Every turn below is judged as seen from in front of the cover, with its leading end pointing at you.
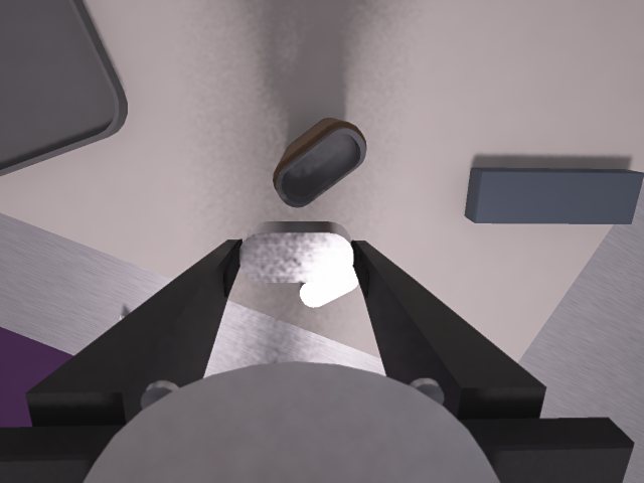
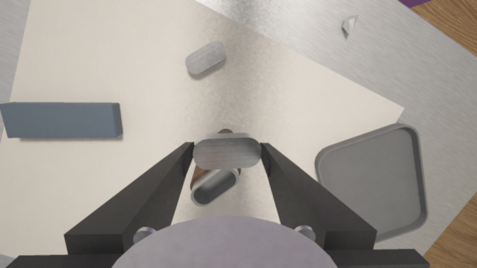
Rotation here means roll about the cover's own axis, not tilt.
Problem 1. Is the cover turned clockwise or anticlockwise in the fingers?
Clockwise
